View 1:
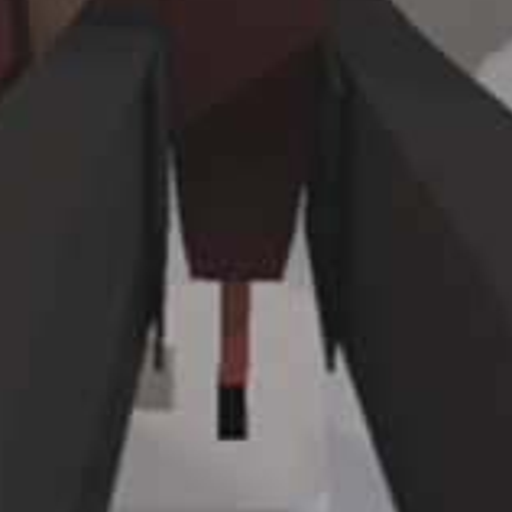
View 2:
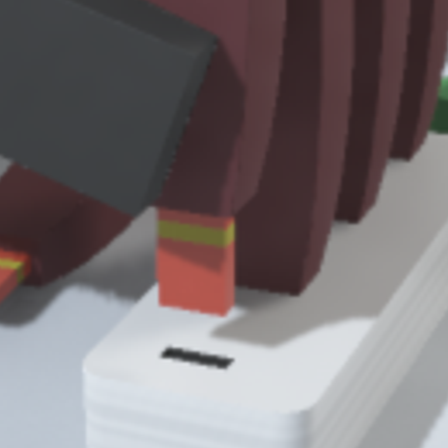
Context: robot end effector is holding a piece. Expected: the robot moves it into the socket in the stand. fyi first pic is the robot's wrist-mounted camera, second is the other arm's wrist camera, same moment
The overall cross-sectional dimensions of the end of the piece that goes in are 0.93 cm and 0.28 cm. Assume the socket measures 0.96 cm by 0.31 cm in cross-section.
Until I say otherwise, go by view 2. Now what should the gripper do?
It's lined up and straight, so push it straight in.
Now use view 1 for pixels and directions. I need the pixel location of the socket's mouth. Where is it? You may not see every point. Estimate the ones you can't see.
(232,405)
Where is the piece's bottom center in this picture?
(233,352)
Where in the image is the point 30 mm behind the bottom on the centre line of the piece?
(238,108)
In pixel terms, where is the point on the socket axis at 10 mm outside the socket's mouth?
(233,333)
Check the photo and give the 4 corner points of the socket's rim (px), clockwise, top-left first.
(216,371), (246,371), (248,440), (217,440)
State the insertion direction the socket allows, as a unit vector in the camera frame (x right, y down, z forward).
[0.00, 0.80, 0.60]
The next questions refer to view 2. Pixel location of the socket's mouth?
(196,357)
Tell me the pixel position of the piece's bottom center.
(196,306)
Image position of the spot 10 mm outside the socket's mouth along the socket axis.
(195,289)
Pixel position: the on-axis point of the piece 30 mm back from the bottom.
(194,83)
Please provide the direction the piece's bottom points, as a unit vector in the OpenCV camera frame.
[0.07, 0.86, 0.51]
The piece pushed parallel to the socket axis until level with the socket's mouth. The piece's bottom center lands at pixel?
(196,357)
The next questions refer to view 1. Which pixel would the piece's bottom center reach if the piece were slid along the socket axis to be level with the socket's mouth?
(232,405)
